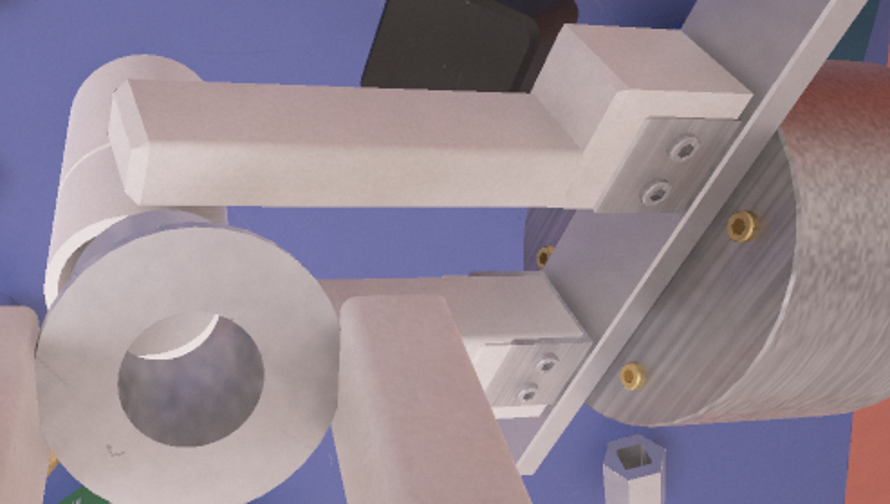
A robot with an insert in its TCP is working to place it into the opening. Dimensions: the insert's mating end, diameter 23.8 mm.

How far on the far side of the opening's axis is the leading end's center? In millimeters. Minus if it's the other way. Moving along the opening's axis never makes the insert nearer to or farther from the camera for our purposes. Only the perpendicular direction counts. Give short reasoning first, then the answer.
Leading end at (161,303), opening at (138,295)
Gap along the axis ≈ 18.6 mm
Pushed straight in, it lands at (162,219)
Its miss has a component of 75.9 px toward the camera
Scale that way ≈ 5.69 px/mm
Offset = 75.9 / 5.69 = 13.3 mm
So: -13.3
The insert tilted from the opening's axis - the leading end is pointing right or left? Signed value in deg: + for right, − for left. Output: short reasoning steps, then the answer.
Leading end at (161,303)
20 mm back along its center line: (185,366)
If it were straight, that would be at (161,418)
The difference has a component of 22.6 px right
At about 9.32 px/mm, that's 22.6 / 9.32 = 2.4 mm
Its rear end leans asin(2.4 / 20) = 7° that way, so its leading end points left
So: -7
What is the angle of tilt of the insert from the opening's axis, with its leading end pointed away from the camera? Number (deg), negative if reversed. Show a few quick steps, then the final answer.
Leading end at (161,303)
20 mm back along its center line: (185,366)
If it were straight, that would be at (161,418)
The difference has a component of 44.5 px toward the camera
At about 6.71 px/mm, that's 44.5 / 6.71 = 6.6 mm
Its rear end leans asin(6.6 / 20) = 19° that way, so its leading end points away from the camera
So: 19
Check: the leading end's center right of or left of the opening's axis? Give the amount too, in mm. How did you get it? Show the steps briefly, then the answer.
Leading end at (161,303), opening at (138,295)
Gap along the axis ≈ 18.6 mm
Pushed straight in, it lands at (162,219)
Its miss has a component of 21.9 px right
Scale that way ≈ 6.98 px/mm
Offset = 21.9 / 6.98 = 3.1 mm
So: Right, 3.1 mm
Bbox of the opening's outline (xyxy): [57, 227, 220, 355]
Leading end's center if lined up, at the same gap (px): (135,381)
